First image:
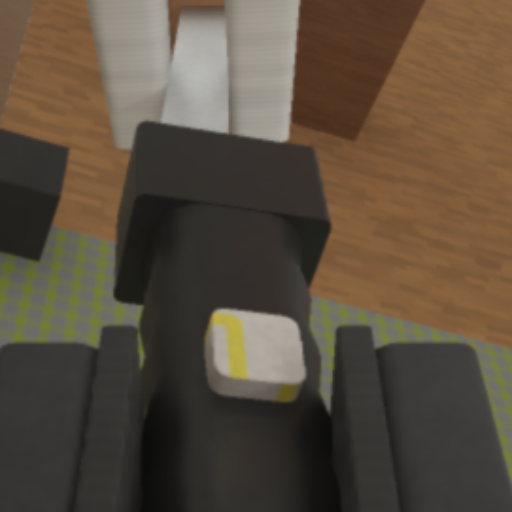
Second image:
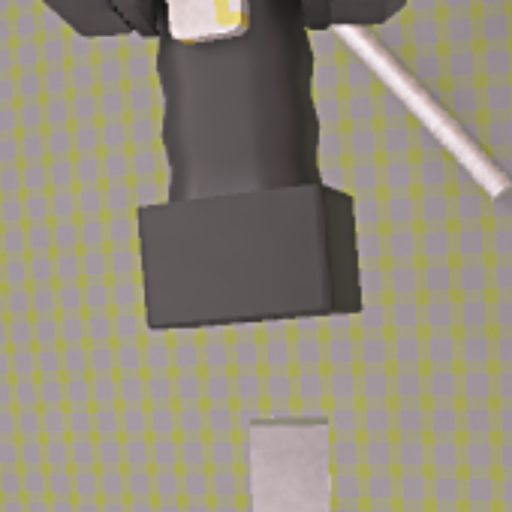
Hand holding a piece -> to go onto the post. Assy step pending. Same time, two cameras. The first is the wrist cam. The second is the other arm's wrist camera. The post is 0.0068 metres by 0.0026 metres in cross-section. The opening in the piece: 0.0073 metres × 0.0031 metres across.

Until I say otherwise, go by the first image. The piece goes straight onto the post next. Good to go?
Not yet. Swing the piece's rear end 5° left and 13° towards the camera, pivoting on its leading end. Turn it 13° counterclockwise, as seen from its rear end. Shift the piece 2 mm left and 1 mm away from the camera. Then slide it straight on.
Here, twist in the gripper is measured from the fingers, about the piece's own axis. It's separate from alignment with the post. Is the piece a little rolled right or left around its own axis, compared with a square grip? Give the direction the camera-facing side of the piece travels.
Right
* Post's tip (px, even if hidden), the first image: (193, 151)
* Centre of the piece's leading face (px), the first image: (215, 185)
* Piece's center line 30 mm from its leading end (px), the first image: (235, 460)
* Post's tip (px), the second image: (288, 421)
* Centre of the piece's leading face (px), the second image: (257, 320)
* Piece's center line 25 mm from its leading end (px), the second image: (233, 35)
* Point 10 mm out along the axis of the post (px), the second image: (285, 309)
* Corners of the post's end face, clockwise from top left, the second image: (251, 418), (327, 416), (327, 425), (249, 426)
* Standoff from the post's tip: 9 mm
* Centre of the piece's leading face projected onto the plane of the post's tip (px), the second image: (261, 424)
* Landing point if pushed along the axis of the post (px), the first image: (216, 145)
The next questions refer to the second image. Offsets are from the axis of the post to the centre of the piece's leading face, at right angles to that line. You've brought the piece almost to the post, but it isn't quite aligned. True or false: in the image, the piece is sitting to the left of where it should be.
True
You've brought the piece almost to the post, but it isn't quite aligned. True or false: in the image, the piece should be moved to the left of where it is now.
False
